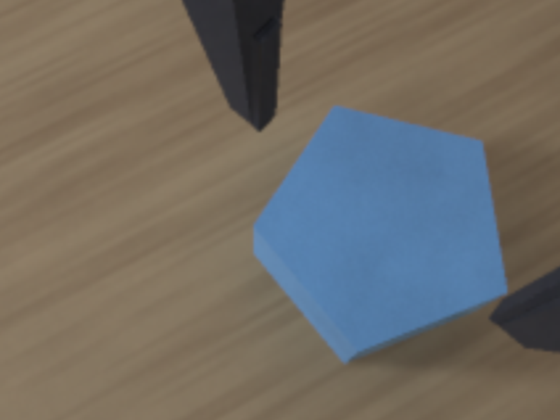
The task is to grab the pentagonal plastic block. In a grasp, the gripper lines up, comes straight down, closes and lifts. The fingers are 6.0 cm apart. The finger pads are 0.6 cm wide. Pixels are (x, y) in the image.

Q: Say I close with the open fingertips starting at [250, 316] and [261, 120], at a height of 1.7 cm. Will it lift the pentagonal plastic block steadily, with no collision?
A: No
